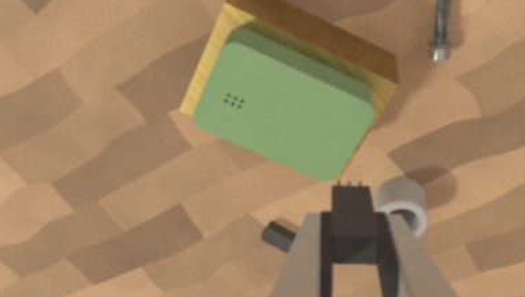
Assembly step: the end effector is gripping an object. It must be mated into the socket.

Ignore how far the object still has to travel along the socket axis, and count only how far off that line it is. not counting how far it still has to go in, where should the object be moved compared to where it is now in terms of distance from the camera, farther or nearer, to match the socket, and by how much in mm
farther, 23.2 mm
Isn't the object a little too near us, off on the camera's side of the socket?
Yes
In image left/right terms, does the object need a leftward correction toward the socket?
Yes
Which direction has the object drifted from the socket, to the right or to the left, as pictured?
It has drifted to the right.
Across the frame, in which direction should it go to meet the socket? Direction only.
left
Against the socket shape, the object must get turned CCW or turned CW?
CW
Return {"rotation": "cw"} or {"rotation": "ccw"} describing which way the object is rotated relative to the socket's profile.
{"rotation": "ccw"}
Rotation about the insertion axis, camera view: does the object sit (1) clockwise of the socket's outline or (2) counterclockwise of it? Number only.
2
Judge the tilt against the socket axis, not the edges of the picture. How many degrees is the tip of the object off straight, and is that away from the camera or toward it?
16°, away from the camera
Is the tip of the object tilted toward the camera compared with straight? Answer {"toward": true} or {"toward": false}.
{"toward": false}
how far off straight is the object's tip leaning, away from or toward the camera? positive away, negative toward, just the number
+16°
